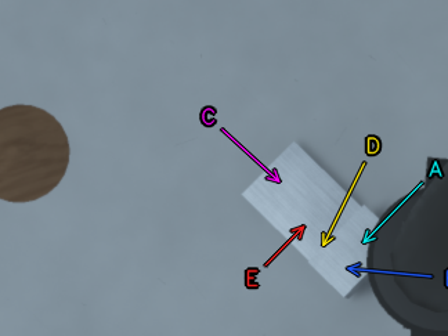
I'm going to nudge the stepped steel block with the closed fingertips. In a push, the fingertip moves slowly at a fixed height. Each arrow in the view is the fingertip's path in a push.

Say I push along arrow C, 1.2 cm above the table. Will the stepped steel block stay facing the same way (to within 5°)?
Yes
